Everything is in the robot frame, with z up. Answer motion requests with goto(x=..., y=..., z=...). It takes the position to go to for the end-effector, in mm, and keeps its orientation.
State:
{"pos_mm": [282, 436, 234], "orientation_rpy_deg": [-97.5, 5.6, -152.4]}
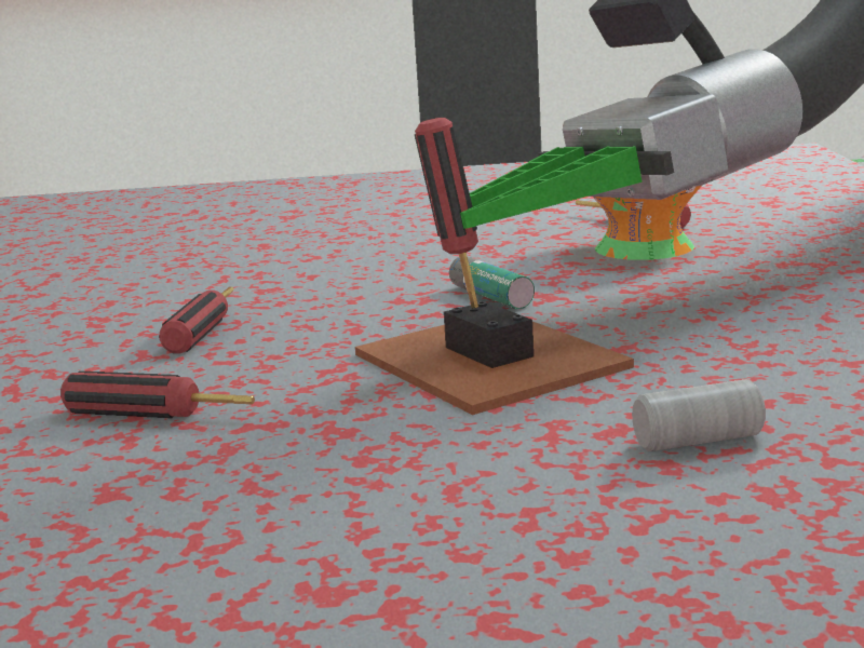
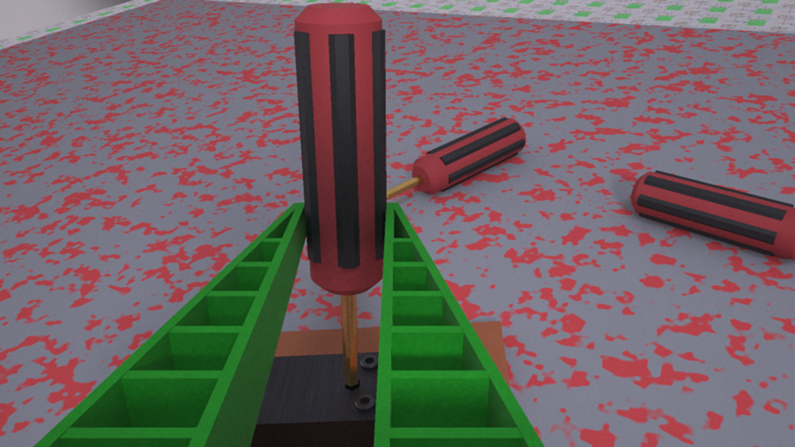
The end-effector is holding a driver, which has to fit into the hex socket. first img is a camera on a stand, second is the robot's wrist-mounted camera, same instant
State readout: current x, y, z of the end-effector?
[282, 436, 234]

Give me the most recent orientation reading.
[-97.5, 5.6, -152.4]
